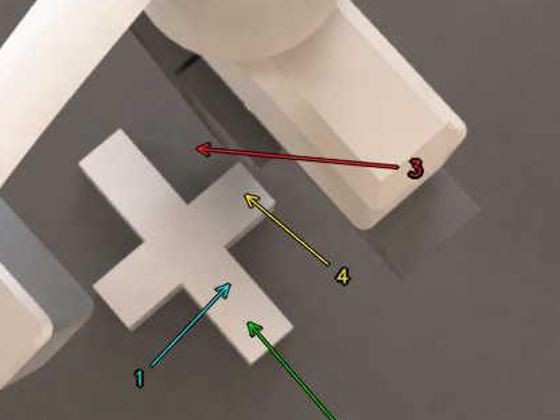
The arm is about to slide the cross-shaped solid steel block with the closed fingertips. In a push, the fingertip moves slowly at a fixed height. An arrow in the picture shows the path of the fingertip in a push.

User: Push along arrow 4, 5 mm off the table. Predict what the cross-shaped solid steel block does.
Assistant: It slides, and turns counterclockwise by about 20° (seen from above).
